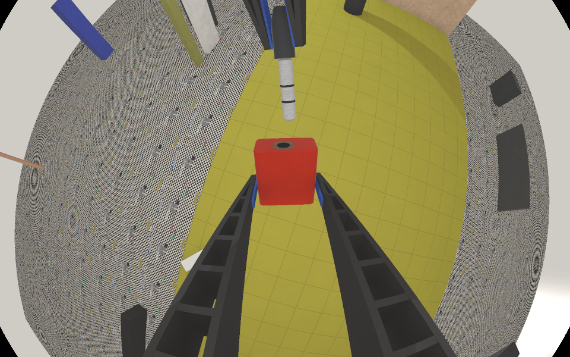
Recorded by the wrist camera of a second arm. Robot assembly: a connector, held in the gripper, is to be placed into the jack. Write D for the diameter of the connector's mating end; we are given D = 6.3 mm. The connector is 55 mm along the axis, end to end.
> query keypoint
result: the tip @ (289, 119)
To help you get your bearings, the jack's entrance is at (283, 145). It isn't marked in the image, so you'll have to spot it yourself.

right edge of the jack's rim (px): (289, 145)
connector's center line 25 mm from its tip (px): (285, 68)
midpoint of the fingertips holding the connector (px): (284, 47)
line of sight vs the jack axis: 65.0 degrees
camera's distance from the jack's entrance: 10.7 cm
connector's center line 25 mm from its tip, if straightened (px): (289, 68)
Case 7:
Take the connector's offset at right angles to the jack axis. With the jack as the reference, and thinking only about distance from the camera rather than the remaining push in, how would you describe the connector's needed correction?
Further from the camera
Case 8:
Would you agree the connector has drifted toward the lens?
Yes
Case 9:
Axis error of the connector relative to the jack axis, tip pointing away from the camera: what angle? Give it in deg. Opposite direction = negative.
-0.8
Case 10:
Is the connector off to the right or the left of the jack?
It's off to the right.
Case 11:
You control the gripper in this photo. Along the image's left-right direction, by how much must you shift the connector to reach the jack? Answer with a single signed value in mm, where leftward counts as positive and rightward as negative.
+3.5 mm
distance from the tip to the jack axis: 4.5 mm
